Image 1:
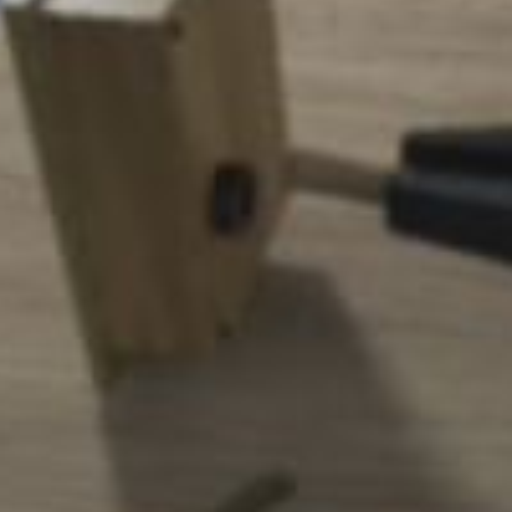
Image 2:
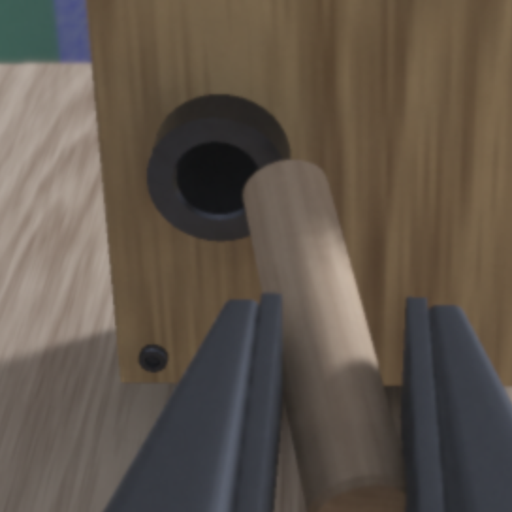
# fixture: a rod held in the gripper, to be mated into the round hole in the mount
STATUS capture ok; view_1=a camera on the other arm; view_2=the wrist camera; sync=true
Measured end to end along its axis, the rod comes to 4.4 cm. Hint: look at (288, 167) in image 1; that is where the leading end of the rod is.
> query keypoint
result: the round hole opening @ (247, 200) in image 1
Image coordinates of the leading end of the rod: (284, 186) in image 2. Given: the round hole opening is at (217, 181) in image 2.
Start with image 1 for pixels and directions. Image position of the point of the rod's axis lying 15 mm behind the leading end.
(347, 179)
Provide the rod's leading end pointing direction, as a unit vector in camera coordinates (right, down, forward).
[-0.96, -0.18, -0.22]
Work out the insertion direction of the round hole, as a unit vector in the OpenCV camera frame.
[-0.99, -0.10, 0.14]
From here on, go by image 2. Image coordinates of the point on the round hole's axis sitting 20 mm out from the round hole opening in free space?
(199, 267)
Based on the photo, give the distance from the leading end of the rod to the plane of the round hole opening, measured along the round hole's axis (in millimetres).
8
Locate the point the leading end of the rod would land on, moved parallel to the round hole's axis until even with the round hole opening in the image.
(288, 154)
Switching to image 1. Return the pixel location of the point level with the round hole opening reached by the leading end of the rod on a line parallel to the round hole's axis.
(256, 164)
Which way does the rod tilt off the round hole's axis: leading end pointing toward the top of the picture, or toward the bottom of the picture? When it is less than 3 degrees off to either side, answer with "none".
Up
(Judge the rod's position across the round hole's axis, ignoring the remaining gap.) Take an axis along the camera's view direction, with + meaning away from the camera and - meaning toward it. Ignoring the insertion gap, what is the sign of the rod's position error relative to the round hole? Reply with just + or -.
+
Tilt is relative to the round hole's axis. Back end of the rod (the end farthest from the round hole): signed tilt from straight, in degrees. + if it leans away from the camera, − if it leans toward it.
20°
